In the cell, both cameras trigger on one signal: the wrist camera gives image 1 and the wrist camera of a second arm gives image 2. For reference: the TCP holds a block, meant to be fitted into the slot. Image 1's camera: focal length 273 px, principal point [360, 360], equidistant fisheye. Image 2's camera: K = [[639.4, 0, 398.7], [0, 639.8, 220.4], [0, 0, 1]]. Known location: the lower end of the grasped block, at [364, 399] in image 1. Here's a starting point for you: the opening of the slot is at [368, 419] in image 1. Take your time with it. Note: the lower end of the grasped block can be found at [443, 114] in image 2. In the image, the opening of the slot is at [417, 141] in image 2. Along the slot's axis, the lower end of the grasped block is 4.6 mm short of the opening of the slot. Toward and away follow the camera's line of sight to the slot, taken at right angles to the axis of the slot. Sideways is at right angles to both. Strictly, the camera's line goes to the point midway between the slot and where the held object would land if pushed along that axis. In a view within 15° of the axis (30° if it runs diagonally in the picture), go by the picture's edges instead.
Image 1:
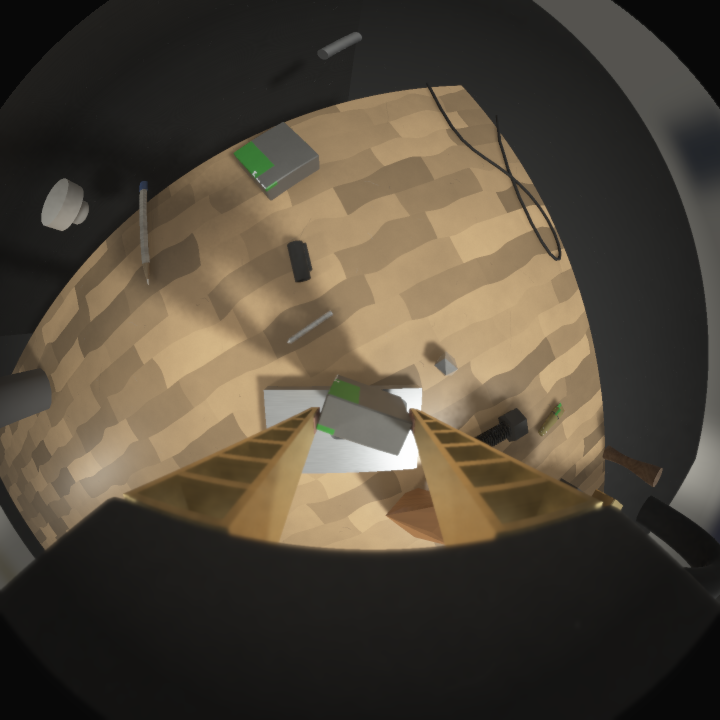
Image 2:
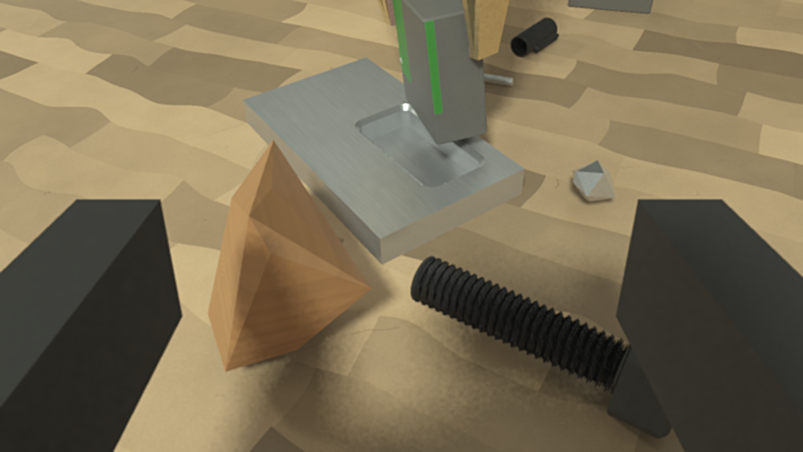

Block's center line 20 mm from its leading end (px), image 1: [364, 408]
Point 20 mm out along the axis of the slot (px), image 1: [373, 429]
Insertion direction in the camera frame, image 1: [-0.11, -0.12, 0.99]
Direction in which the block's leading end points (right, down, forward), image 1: [0.02, -0.15, 0.99]
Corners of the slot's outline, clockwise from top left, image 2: [356, 124], [406, 104], [483, 161], [429, 186]
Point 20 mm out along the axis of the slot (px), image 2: [416, 98]
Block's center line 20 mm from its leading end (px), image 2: [439, 69]
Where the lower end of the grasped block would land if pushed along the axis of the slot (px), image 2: [443, 124]
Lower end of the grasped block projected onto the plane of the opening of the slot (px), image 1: [363, 397]

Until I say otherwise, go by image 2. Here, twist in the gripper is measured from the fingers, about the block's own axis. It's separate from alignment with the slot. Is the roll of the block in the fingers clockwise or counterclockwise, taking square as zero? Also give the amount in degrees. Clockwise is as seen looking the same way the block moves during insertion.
19° clockwise

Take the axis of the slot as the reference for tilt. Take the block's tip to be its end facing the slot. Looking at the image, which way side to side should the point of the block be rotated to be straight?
Left

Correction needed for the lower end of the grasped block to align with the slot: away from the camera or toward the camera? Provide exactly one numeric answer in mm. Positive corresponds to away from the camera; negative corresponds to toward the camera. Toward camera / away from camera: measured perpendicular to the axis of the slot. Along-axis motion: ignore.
-12.9

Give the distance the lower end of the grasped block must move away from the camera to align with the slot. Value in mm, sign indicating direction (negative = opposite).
-12.9

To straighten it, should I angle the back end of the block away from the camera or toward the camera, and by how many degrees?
Toward the camera, 5 degrees

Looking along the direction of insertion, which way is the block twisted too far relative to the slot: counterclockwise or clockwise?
clockwise

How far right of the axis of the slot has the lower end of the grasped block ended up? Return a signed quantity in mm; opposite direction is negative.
10.9

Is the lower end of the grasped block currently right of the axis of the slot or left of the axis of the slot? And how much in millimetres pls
10.9 mm right
